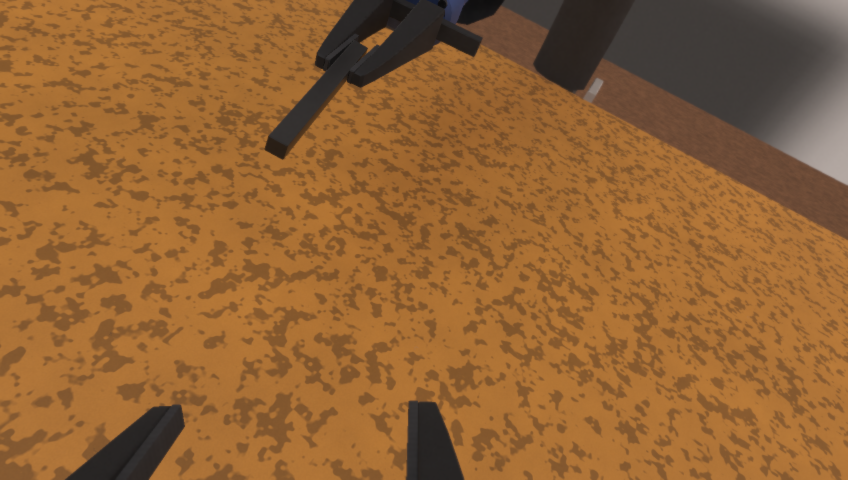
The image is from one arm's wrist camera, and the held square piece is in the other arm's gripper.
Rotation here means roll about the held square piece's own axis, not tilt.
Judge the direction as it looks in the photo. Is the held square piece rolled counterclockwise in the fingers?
no
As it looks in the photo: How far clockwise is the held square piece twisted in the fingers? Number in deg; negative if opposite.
+7.6
